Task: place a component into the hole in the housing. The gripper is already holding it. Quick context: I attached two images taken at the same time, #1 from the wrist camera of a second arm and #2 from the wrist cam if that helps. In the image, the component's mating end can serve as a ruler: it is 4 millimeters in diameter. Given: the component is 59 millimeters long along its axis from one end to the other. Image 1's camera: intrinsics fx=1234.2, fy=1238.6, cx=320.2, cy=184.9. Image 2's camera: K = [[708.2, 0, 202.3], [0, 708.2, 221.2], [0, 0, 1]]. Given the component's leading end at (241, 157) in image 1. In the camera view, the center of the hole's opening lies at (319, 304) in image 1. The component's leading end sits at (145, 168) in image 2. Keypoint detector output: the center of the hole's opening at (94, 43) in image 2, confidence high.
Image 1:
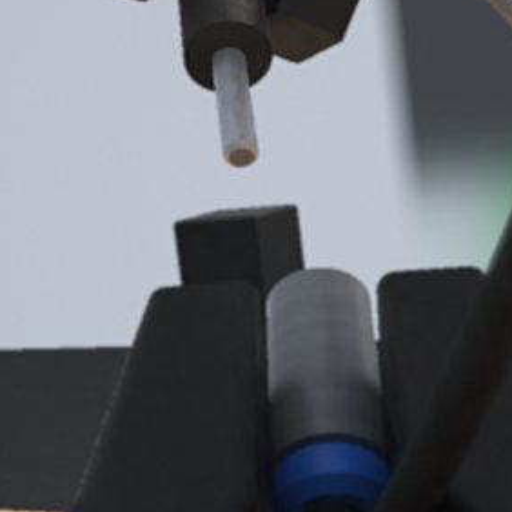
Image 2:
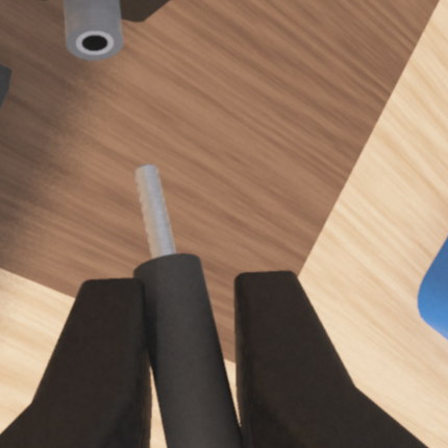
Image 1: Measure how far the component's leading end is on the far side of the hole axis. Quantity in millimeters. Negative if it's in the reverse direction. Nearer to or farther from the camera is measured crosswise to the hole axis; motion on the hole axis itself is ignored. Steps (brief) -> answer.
Image 1: tip at (241, 157), hole at (319, 304)
Image 2: tip at (145, 168), hole at (94, 43)
Let g be the gap along the axis, d the offset away from image 1's camera, and s the offset to the right in image 1
s ≈ -7.4 mm
In image 1 it looks 16.5 mm out along the axis: 0.72 g - 0.69 d - 0.03 s = 16.5
In image 2 it looks 20.5 mm out along the axis: 0.79 g + 0.58 d - 0.21 s = 20.5
Solving: g = 23.4 mm, d = 0.8 mm
Answer: 0.8

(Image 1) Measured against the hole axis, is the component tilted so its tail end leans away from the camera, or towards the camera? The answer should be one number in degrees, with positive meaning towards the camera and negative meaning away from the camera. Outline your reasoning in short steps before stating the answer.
Tip at (241, 157)
20 mm back along its center line: (227, 47)
If it were straight, that would be at (241, 53)
The difference has a component of 6.5 px towards the camera
At about 6.87 px/mm, that's 6.5 / 6.87 = 0.9 mm
Its tail end leans asin(0.9 / 20) = 3° that way, so its tip points away from the camera
Answer: 3

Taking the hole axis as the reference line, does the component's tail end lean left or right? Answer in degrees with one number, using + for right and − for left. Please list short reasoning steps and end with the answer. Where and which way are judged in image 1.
Tip at (241, 157)
20 mm back along its center line: (227, 47)
If it were straight, that would be at (241, 53)
The difference has a component of 13.9 px left
At about 8.24 px/mm, that's 13.9 / 8.24 = 1.7 mm
Its tail end leans asin(1.7 / 20) = 5° that way, so its tip points right
Answer: -5
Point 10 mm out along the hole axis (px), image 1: (314, 233)
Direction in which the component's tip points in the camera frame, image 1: [0.13, 0.68, -0.72]
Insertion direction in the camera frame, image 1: [0.05, 0.65, -0.76]
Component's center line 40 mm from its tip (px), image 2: (197, 407)
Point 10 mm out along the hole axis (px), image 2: (98, 91)
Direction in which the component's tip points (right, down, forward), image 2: [-0.22, -0.89, 0.39]
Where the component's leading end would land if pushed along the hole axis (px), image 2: (133, 52)
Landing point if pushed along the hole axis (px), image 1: (241, 313)
